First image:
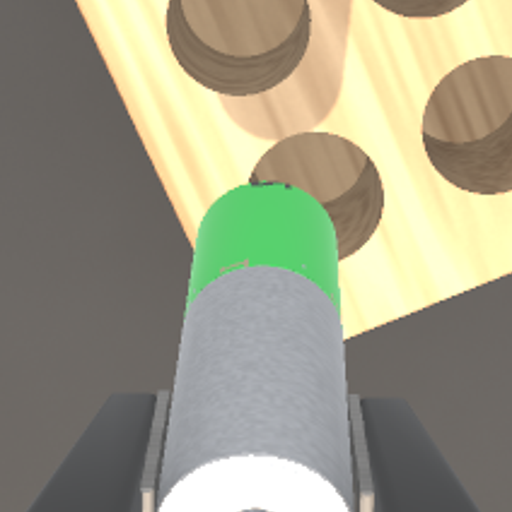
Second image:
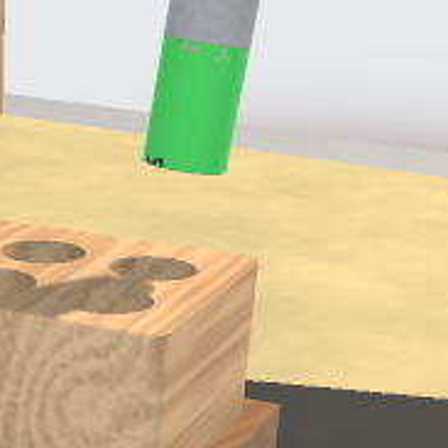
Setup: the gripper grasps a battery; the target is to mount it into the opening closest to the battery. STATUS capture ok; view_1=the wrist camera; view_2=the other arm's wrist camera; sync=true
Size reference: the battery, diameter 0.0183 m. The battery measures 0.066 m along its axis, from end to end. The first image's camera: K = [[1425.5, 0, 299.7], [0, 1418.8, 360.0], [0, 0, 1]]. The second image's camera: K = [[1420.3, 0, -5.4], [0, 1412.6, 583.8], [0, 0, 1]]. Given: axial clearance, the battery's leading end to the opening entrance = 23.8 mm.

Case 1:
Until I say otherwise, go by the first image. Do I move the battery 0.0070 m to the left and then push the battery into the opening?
Not yet. That move goes the wrong way. Swing the battery's back end 8° toward the top of the picture, pivoting on its tip. Move the battery 0.0070 m to the right. Then guide it straight in.
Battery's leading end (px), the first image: [266, 245]
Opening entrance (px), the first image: [314, 199]
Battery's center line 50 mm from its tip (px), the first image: [258, 451]
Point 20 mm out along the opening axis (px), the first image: [319, 237]
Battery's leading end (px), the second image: [184, 167]
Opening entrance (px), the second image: [153, 268]
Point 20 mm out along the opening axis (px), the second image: [159, 179]
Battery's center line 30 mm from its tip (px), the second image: [210, 20]
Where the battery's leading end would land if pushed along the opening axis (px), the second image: [175, 275]
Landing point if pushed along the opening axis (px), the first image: [266, 199]
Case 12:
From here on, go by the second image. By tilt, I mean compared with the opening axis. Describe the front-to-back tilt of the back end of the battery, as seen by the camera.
Leaning away from the camera
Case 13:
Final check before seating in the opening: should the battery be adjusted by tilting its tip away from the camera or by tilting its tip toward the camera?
It should be adjusted by tilting its tip 5° away from the camera.
